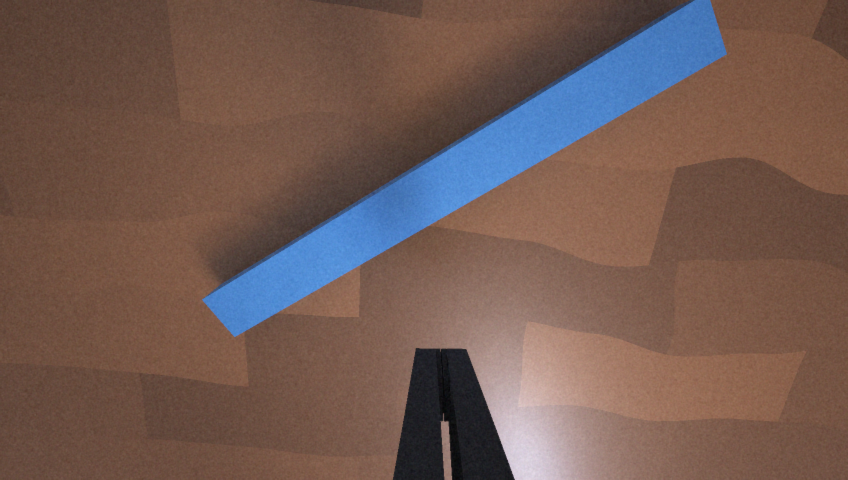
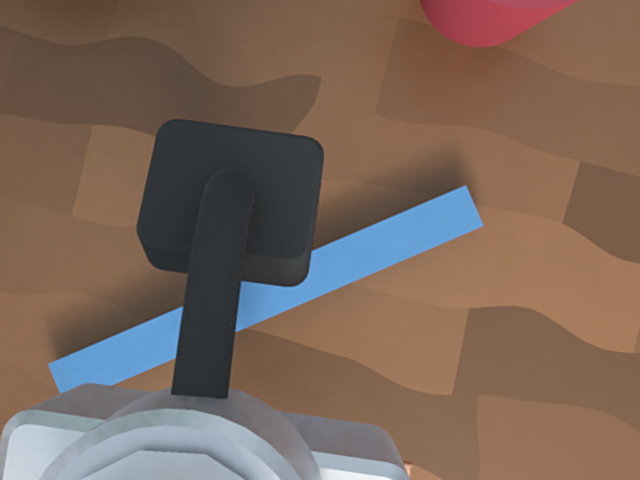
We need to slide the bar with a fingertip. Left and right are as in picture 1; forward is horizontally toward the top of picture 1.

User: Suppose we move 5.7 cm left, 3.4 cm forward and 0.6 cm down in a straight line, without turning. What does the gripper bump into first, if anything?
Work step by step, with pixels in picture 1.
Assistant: Path of the gripper's tip: [440, 358] to [267, 258]
Height above the table: 4.6 cm to 4.0 cm
Nothing is in the way.
Answer: Nothing
